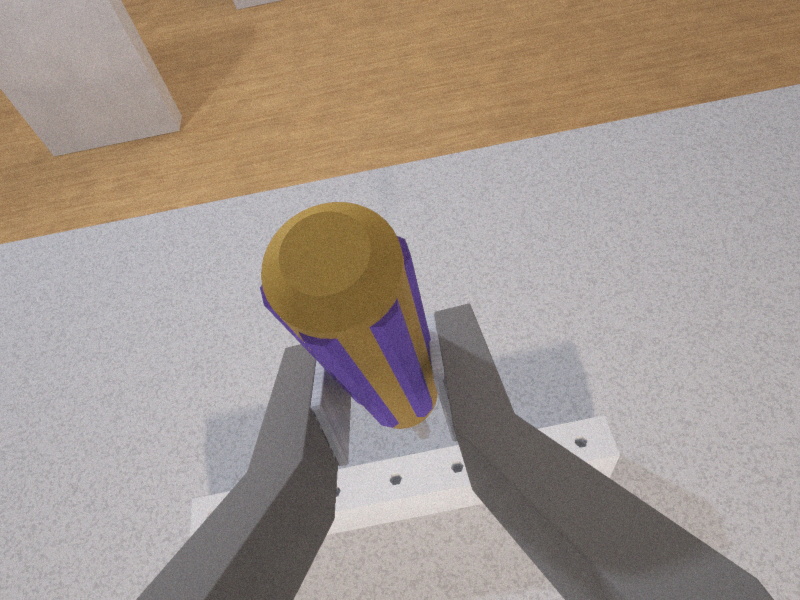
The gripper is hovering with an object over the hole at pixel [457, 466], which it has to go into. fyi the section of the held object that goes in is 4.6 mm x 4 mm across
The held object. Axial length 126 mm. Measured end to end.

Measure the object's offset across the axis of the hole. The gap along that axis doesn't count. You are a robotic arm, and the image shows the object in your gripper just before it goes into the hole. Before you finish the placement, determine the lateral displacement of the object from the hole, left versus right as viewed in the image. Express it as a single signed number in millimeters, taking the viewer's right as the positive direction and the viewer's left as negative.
-9.0 mm
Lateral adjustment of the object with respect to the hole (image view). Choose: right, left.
Right
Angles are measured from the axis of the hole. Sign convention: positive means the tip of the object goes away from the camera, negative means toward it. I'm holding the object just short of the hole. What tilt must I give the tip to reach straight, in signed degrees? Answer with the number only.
-14.6
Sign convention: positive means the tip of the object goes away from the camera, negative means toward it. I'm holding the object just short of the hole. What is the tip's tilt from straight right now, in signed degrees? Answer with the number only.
14.6
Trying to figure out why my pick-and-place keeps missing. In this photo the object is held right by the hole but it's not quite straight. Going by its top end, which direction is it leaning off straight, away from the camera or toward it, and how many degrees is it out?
Toward the camera, 14.6°
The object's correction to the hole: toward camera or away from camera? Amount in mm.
Away from camera, 7.7 mm.
